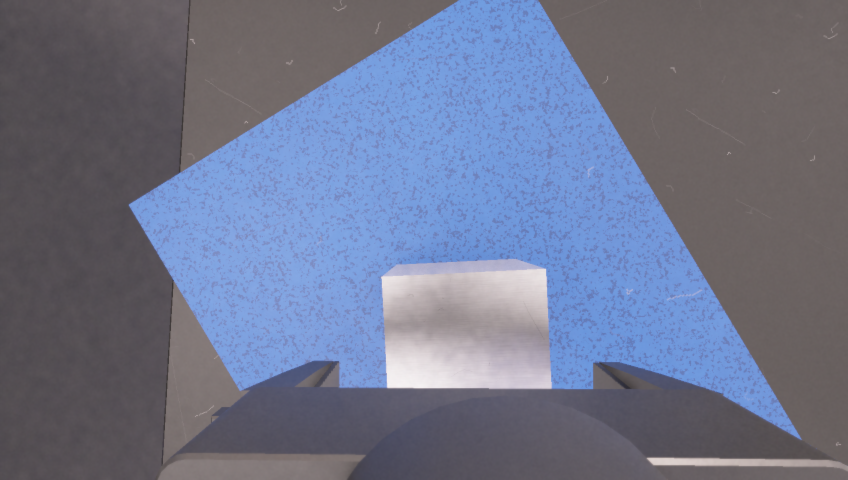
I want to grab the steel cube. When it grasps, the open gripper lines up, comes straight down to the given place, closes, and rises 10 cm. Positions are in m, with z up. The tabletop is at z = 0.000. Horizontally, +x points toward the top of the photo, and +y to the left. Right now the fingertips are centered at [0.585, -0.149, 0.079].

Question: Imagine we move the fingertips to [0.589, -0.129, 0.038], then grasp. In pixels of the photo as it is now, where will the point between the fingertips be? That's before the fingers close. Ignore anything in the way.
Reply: [413, 340]

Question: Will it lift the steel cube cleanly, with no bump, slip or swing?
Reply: No.

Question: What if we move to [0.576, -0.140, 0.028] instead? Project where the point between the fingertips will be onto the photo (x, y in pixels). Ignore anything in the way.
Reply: [439, 362]

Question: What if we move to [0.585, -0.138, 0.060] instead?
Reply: [433, 364]
